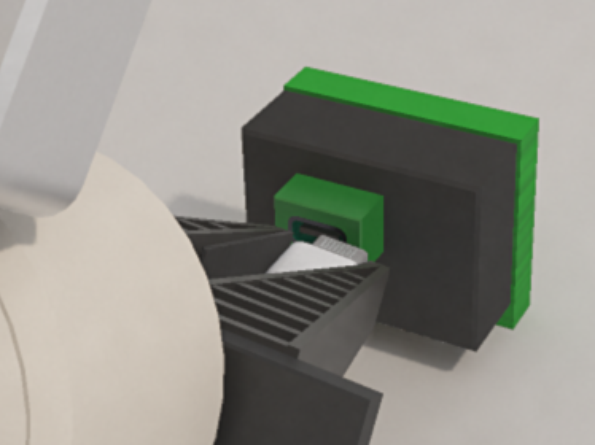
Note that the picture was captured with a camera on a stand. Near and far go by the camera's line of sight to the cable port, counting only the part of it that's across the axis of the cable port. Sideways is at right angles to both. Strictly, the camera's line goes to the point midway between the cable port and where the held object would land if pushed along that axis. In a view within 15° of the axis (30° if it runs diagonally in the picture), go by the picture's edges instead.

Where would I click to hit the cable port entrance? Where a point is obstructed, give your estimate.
(317, 236)
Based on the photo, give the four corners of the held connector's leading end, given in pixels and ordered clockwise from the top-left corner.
(320, 233), (368, 251), (367, 269), (319, 251)
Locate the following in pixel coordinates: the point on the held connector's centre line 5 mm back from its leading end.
(332, 263)
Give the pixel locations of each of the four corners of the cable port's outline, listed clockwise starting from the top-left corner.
(291, 218), (342, 232), (343, 254), (292, 240)
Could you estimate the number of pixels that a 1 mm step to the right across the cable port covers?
4.6
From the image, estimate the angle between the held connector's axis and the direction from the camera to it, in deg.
45
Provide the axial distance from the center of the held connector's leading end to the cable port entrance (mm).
3
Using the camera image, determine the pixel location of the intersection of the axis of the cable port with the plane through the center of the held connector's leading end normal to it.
(311, 242)
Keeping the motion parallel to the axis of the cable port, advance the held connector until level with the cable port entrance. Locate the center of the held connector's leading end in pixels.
(349, 244)
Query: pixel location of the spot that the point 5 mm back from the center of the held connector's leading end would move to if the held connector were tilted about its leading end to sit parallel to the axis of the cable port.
(332, 263)
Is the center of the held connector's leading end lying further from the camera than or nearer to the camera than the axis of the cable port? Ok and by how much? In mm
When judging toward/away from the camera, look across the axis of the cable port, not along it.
5 mm nearer
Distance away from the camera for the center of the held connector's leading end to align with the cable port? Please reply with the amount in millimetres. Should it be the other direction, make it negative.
5
